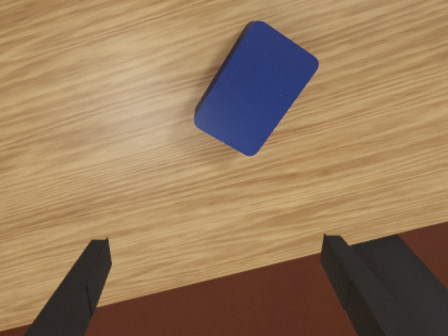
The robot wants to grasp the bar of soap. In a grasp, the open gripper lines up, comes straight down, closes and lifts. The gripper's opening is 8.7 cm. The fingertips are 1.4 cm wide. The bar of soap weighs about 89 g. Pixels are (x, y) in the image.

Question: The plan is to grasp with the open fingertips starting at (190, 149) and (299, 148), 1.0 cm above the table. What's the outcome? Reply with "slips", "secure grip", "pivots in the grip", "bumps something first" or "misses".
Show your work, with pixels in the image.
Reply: Way in: clear.
The fingers overlap it by 1.5 cm from their tips.
They meet a corner or a slope.
That's too steep for friction to hold.
Answer: slips
